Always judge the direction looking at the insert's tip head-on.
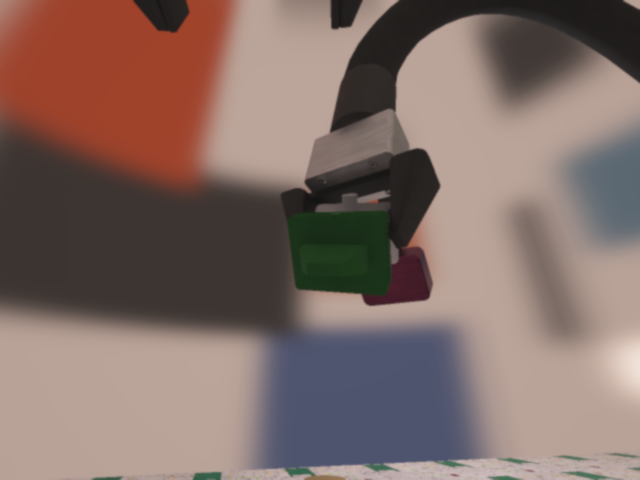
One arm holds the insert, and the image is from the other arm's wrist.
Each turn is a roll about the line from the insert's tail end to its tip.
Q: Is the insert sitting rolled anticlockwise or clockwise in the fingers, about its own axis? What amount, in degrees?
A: 13.5° clockwise
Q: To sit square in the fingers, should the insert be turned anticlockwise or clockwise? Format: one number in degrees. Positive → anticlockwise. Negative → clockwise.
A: +13.5
